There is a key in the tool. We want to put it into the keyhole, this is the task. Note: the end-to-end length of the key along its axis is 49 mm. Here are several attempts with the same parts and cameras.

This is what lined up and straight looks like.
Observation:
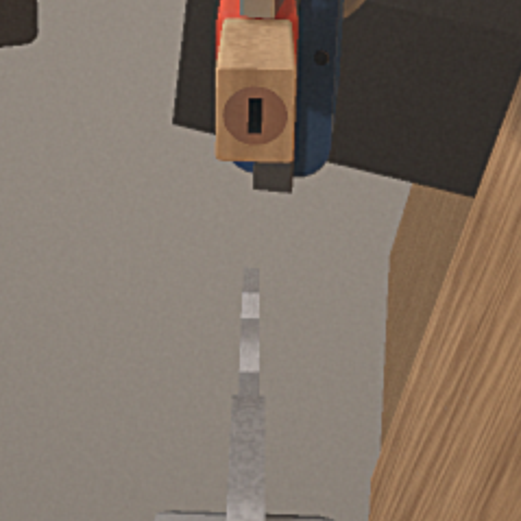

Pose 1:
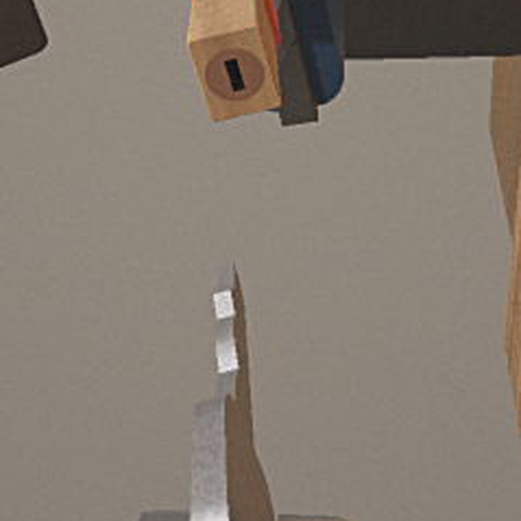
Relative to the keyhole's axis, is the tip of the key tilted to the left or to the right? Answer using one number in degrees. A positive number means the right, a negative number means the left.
-2
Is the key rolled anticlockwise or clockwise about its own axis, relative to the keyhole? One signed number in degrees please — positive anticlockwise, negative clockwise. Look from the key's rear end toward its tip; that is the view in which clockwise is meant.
2
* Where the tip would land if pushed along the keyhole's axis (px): [230, 62]

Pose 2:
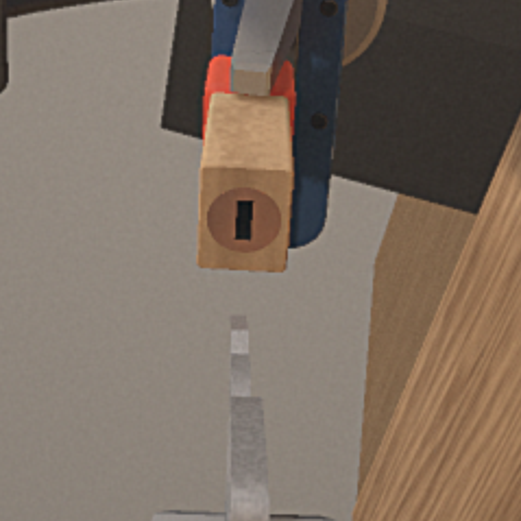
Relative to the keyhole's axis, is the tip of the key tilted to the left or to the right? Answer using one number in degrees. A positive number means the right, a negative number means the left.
-2
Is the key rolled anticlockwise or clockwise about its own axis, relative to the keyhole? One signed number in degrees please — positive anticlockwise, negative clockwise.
0
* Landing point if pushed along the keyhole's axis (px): [242, 219]

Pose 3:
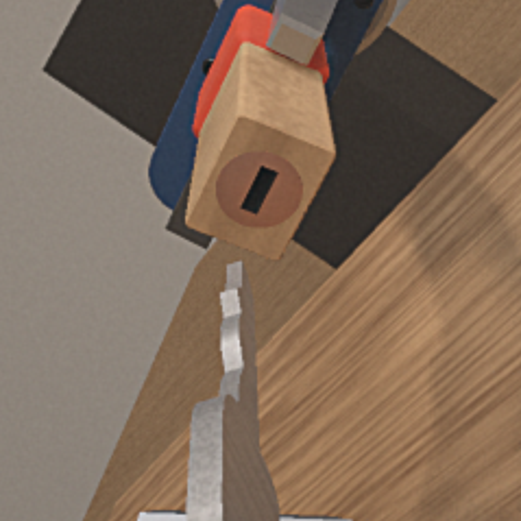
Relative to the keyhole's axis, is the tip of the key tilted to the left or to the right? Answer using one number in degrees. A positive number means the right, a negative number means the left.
-2
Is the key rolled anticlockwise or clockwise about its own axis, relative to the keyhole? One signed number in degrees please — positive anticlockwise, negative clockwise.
43
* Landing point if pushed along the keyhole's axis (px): [239, 230]

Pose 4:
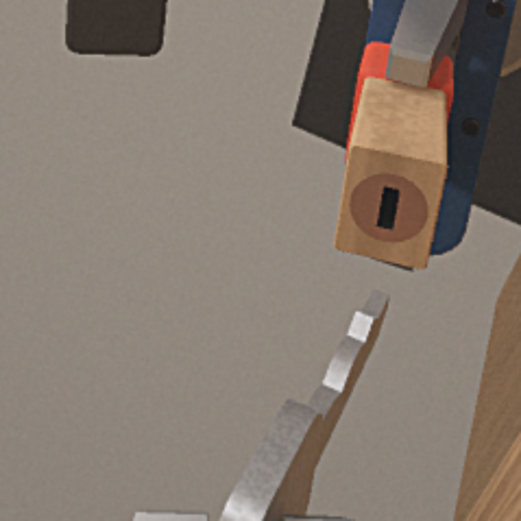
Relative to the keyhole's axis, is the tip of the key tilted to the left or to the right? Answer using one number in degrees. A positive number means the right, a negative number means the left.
13
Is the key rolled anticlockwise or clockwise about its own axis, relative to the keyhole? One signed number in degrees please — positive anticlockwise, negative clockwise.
0
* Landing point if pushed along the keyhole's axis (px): [391, 198]

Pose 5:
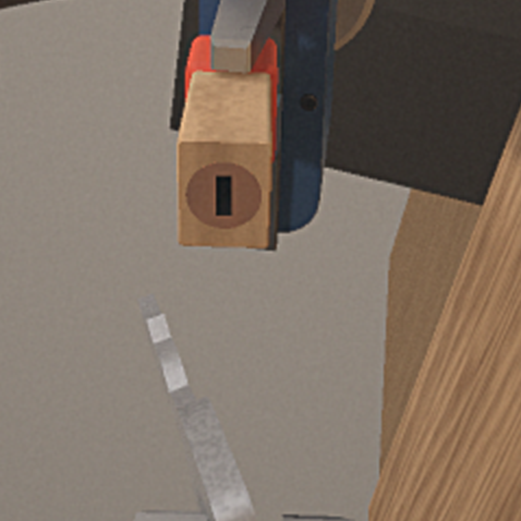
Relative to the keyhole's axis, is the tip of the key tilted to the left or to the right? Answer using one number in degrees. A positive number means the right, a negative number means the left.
-19
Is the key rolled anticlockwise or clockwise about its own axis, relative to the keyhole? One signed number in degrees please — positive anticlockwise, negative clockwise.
10
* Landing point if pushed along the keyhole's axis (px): [169, 197]

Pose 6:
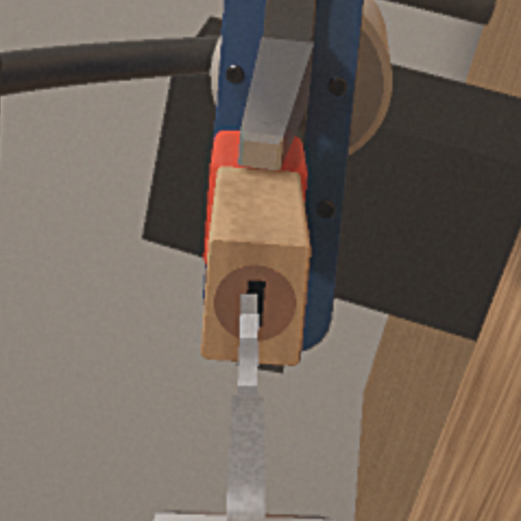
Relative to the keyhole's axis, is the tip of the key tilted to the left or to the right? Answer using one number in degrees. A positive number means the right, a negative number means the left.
0
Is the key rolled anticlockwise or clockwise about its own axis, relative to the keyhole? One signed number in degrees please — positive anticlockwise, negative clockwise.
3
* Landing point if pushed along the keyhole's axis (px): [249, 260]

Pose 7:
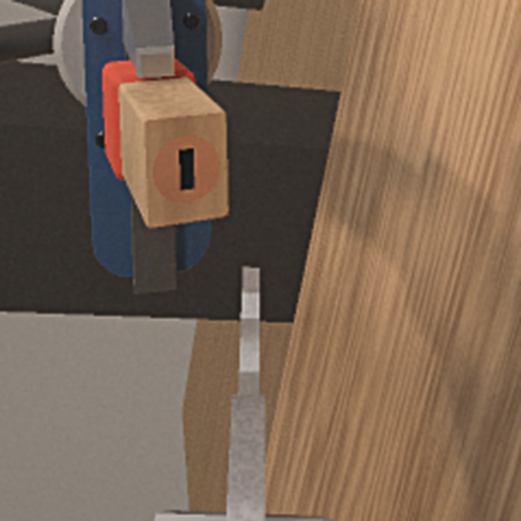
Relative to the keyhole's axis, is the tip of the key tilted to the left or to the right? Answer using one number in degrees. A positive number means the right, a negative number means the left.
19
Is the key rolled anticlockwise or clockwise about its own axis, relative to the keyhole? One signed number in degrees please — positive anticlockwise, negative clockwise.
-1
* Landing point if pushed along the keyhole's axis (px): [186, 180]
